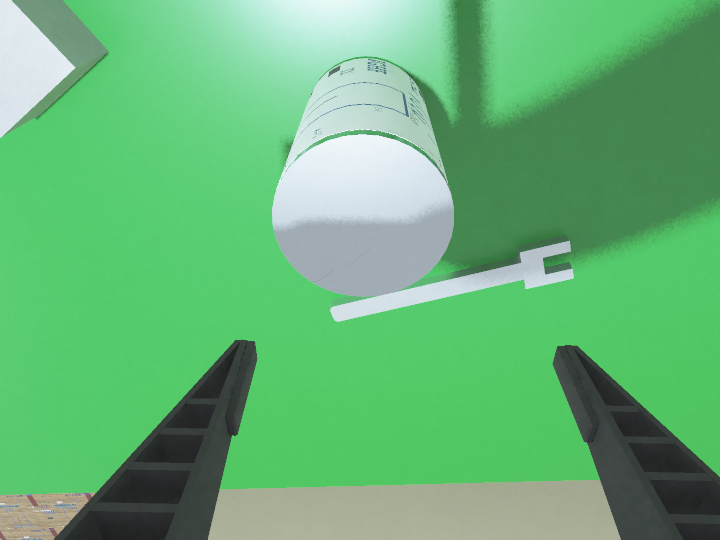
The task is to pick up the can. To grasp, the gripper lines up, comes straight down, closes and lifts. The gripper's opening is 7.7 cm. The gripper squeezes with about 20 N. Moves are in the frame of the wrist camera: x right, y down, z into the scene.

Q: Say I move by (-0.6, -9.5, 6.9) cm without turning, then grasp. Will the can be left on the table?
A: Yes

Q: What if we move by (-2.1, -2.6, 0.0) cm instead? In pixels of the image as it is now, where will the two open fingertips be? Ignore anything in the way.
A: (174, 249) and (471, 253)

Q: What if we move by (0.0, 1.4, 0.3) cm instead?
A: (258, 400) and (549, 405)

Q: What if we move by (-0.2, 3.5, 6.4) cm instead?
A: (284, 416) and (487, 420)
